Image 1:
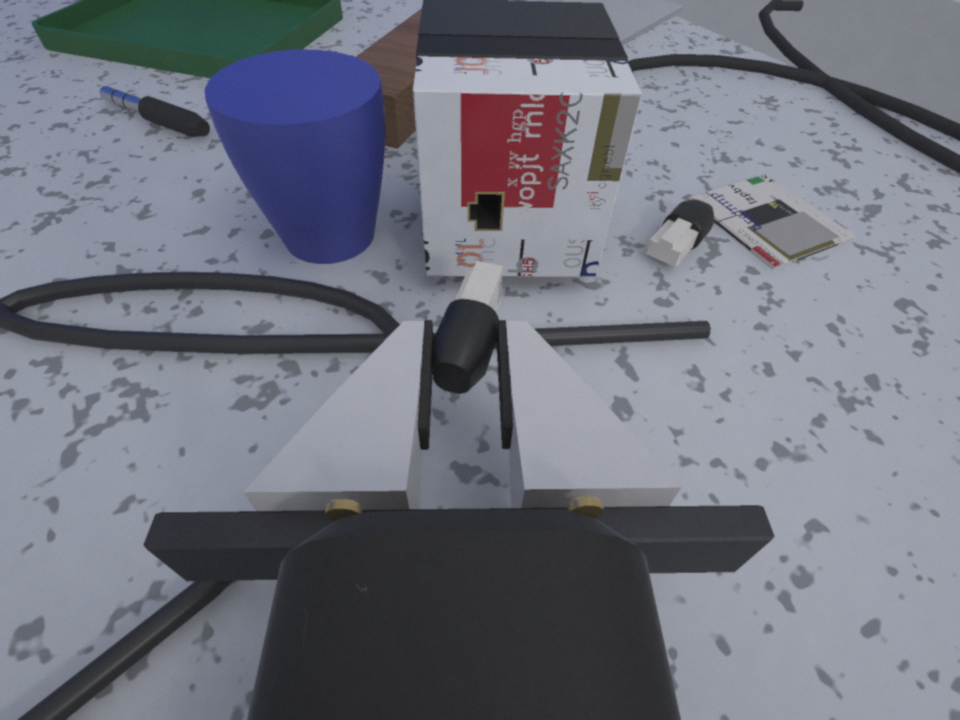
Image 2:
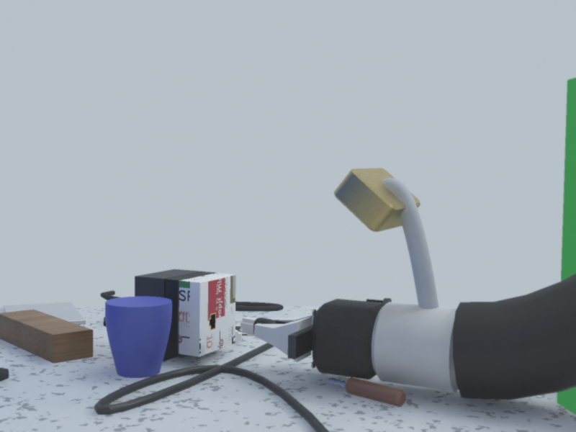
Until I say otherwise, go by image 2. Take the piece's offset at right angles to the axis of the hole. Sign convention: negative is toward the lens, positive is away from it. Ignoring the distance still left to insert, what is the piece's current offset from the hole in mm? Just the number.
-1.1

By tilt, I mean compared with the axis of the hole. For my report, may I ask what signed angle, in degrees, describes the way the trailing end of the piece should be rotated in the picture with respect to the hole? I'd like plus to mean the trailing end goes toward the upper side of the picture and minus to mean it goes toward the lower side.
+3°

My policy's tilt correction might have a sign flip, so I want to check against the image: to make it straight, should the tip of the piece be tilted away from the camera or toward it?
The tip should be tilted toward the camera.

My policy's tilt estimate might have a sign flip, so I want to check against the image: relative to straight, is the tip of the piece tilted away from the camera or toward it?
The tip is tilted away from the camera.

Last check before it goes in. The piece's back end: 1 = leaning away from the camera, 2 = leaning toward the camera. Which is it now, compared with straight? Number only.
2
